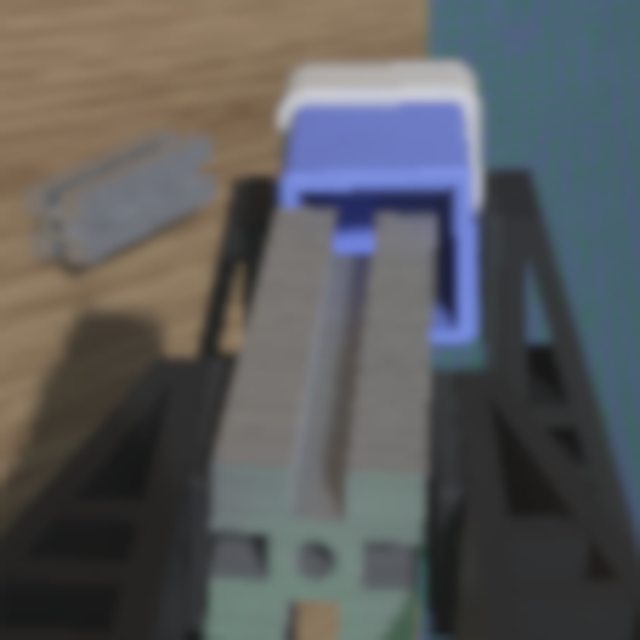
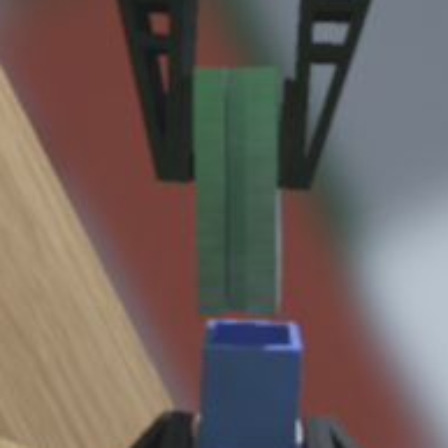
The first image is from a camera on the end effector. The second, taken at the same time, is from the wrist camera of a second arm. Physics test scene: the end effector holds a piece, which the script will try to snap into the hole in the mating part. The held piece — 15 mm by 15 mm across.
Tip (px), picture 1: (352, 283)
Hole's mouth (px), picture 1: (379, 261)
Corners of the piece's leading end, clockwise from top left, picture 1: (277, 207), (435, 217), (426, 358), (272, 348)
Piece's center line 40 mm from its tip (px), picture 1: (320, 517)
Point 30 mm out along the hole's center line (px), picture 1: (376, 410)
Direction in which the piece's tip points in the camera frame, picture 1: [0.04, -0.27, 0.96]
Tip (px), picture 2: (240, 306)
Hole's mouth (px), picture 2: (251, 333)
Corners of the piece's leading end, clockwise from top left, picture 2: (208, 296), (280, 297), (275, 317), (196, 315)
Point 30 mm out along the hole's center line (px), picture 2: (257, 182)
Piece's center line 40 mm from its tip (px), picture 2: (239, 100)
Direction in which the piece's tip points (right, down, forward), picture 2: [-0.01, 0.98, 0.18]
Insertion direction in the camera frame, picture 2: [-0.04, 0.99, 0.17]
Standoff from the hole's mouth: 5 mm
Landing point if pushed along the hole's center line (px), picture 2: (239, 332)
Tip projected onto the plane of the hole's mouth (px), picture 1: (354, 260)
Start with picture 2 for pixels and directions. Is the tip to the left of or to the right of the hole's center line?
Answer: Left
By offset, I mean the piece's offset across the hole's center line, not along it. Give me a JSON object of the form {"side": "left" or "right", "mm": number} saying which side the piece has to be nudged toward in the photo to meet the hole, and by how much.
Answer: {"side": "right", "mm": 2}
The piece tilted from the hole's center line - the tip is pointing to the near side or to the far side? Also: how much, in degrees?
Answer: Far side, 1°
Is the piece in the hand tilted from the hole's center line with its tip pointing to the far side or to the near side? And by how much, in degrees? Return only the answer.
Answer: Far side, 1°
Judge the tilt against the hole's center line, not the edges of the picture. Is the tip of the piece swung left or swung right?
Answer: It's swung right.
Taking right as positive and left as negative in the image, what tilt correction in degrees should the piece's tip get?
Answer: -2°
